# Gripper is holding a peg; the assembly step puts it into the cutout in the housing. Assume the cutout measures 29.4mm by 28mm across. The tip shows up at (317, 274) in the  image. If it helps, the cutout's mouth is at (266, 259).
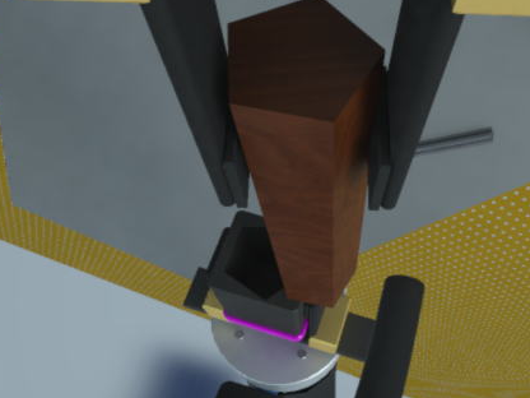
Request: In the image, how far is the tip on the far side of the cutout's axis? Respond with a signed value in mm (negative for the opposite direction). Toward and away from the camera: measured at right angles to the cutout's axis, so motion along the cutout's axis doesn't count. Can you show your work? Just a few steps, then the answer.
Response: Tip at (317, 274), cutout at (266, 259)
Gap along the axis ≈ 0.9 mm
Pushed straight in, it lands at (317, 275)
Its miss has a component of 20.7 px toward the camera
Scale that way ≈ 2.63 px/mm
Offset = 20.7 / 2.63 = 7.9 mm
=> -7.9

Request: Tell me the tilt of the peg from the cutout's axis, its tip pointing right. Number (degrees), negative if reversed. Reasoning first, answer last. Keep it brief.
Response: Tip at (317, 274)
50 mm back along its center line: (311, 197)
If it were straight, that would be at (321, 201)
The difference has a component of 10.3 px left
At about 4.1 px/mm, that's 10.3 / 4.1 = 2.5 mm
Its tail end leans asin(2.5 / 50) = 3° that way, so its tip points right
=> 3

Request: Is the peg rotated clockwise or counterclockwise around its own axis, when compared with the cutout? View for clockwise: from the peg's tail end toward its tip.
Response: Counterclockwise

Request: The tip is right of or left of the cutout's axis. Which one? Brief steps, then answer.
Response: Tip at (317, 274), cutout at (266, 259)
Gap along the axis ≈ 0.9 mm
Pushed straight in, it lands at (317, 275)
Its miss has a component of 49.7 px right
Scale that way ≈ 2.82 px/mm
Offset = 49.7 / 2.82 = 17.6 mm
=> Right

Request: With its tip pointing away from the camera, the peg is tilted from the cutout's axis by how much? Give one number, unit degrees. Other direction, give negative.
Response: -1
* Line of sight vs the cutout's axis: 23°
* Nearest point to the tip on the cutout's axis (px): (265, 258)
